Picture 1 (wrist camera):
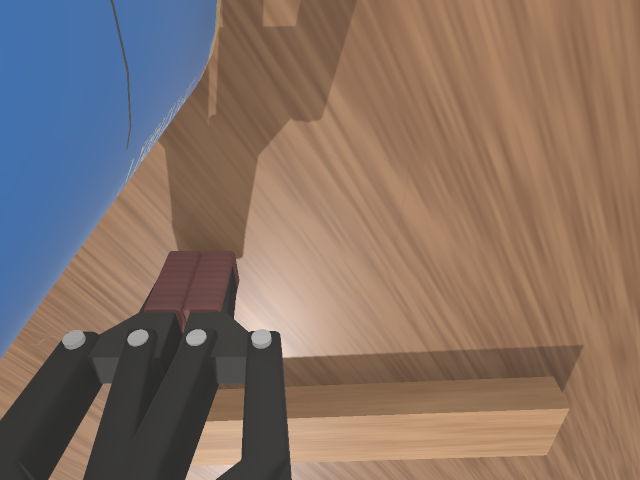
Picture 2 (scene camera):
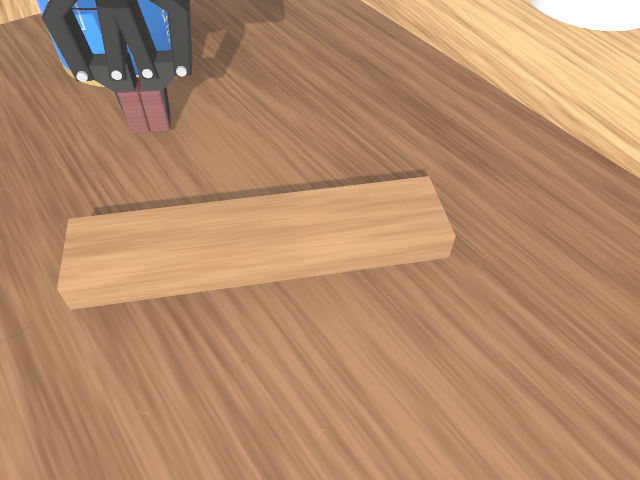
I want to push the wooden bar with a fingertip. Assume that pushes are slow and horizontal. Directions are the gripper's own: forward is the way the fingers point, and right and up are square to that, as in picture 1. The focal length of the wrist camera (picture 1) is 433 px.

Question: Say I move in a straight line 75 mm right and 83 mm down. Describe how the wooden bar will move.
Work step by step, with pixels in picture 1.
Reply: The push goes from [205, 266] to [417, 416].
In picture 1, it goes mostly right.
The center of mass is at [363, 423]. Projected to the push's height, it's at [362, 417].
The push's line passes above the center of mass.
Pushing right, above the center of mass, turns it clockwise.
Answer: It slides, and turns clockwise by about 15° (seen from above).
